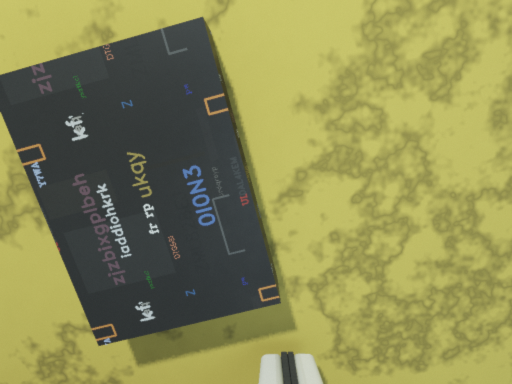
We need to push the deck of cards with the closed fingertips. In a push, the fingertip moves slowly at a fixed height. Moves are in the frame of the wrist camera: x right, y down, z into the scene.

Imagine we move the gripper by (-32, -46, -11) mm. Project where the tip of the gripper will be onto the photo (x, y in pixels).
(187, 234)

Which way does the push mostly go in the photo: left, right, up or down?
up

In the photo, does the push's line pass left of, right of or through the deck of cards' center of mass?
Through it

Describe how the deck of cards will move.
It slides along with almost no turn.
